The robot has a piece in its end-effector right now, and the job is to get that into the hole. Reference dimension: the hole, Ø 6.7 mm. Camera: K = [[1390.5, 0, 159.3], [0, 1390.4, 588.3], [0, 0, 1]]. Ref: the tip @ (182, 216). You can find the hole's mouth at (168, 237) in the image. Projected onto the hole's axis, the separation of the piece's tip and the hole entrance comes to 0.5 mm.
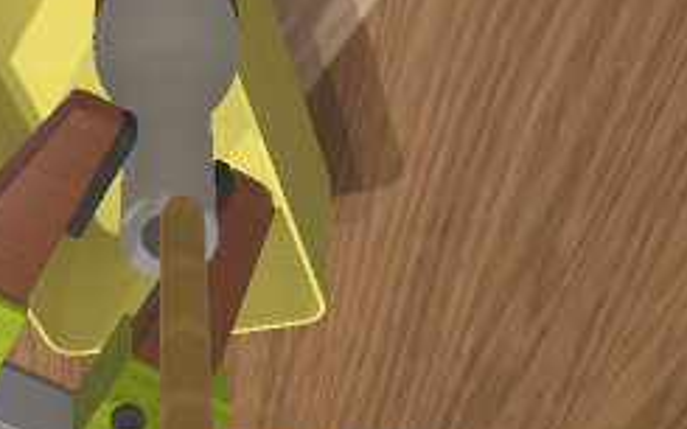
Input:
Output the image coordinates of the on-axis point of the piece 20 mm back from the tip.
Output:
(184, 317)

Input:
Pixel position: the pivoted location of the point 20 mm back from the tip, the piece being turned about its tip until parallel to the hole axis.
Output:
(185, 316)

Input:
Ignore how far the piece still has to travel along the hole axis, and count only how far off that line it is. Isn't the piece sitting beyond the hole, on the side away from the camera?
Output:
No

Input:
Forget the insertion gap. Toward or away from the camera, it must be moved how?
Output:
Away from the camera

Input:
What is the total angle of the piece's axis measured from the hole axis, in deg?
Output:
0°
